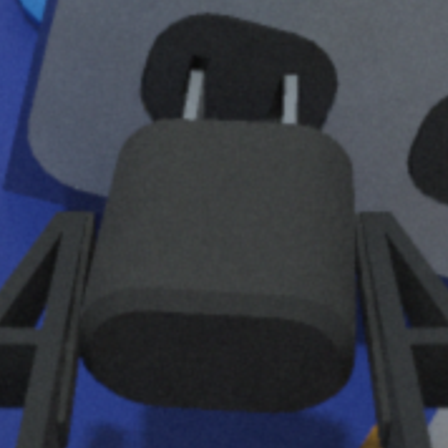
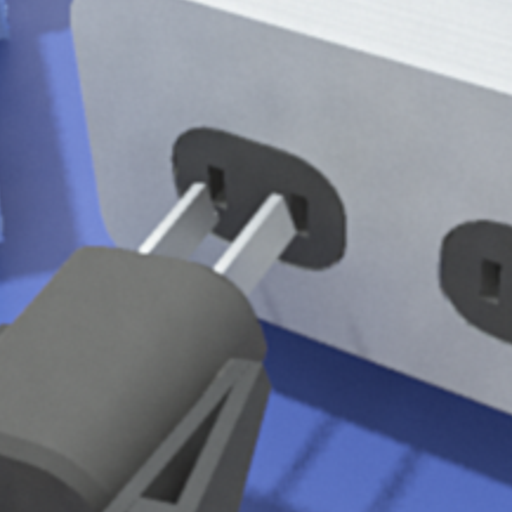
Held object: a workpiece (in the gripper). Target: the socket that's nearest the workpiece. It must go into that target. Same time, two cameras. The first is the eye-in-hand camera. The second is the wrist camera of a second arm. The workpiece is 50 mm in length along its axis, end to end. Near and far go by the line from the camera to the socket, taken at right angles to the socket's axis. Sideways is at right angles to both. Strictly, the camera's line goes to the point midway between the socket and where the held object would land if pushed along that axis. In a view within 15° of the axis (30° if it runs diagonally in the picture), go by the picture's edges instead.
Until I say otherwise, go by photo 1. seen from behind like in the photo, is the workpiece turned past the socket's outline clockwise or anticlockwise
anticlockwise
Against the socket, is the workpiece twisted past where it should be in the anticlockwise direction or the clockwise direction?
anticlockwise
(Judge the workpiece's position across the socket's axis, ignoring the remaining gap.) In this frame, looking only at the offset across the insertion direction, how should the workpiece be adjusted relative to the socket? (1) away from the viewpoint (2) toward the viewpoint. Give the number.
1
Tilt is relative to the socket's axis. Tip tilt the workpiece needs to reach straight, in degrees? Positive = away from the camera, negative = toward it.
+2°
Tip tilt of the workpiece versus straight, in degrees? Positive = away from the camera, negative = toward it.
-2°
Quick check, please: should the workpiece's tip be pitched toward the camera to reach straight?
No
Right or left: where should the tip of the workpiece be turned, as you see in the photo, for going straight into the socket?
left
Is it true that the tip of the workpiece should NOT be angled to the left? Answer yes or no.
no
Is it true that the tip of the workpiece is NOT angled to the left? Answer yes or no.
yes
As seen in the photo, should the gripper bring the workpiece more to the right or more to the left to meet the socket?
It should bring it more to the left.
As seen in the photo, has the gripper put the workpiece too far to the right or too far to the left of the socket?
It has put it too far to the right.
